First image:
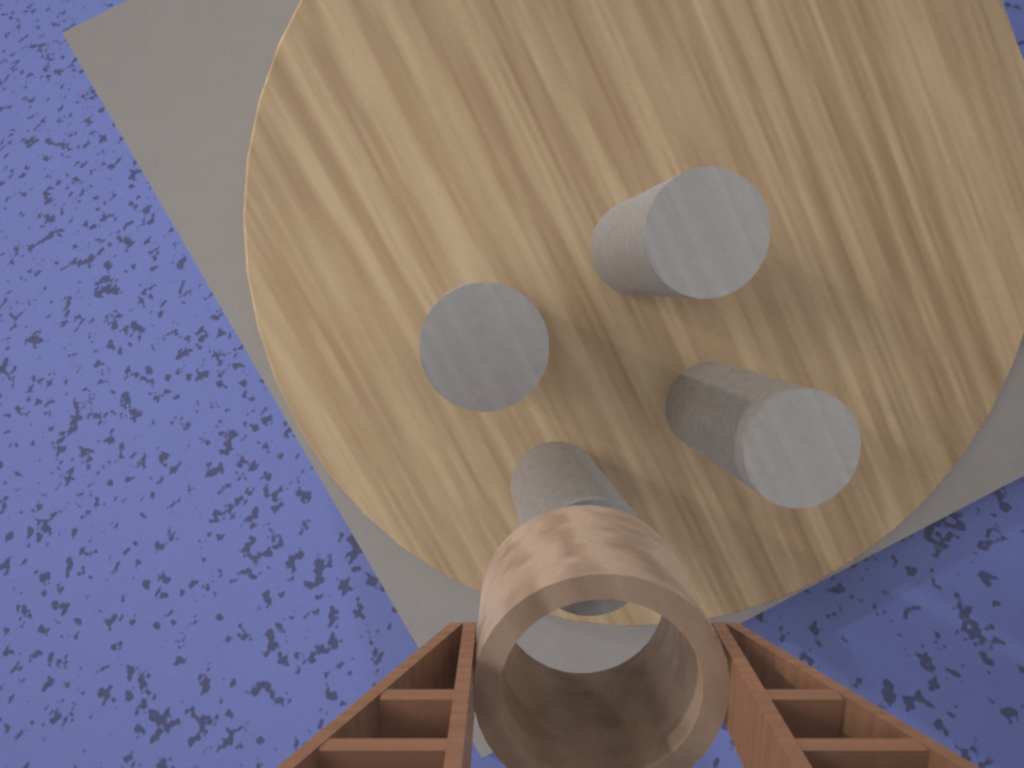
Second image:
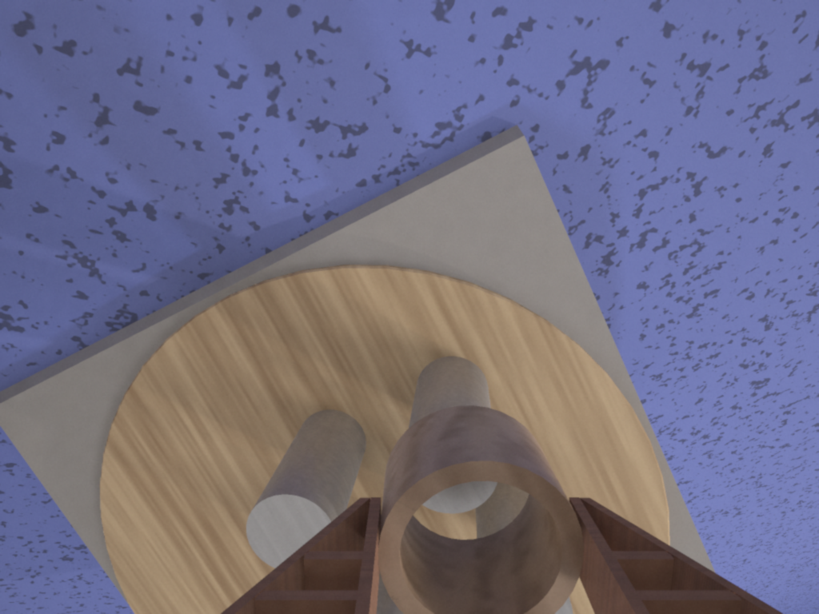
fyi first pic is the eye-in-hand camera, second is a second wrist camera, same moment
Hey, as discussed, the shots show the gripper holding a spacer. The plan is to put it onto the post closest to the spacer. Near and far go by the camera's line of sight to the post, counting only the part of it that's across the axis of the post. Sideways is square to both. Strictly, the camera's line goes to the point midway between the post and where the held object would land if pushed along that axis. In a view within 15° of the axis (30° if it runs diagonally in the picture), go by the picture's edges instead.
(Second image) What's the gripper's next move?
Tilt the spacer's rear end 5 degrees left and 3 degrees farther from the camera, pivoting on its leading end. Shift the spacer 3.0 mm left and 2.9 mm farther from the camera. Then push it straight on.
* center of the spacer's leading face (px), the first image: (583, 600)
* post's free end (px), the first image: (592, 558)
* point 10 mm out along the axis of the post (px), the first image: (607, 587)
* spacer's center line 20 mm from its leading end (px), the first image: (601, 691)
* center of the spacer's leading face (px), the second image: (466, 481)
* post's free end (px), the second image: (449, 471)
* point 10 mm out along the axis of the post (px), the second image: (448, 502)
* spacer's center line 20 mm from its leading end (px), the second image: (480, 554)
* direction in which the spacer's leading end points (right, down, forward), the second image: [0.00, -0.20, 0.98]
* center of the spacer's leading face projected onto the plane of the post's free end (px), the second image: (465, 458)
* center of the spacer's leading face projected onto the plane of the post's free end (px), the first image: (573, 577)
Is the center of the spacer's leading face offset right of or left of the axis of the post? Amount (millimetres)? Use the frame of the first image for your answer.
left, 3.9 mm
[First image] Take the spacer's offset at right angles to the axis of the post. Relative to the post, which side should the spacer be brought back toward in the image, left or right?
Right
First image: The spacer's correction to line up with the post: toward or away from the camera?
Toward
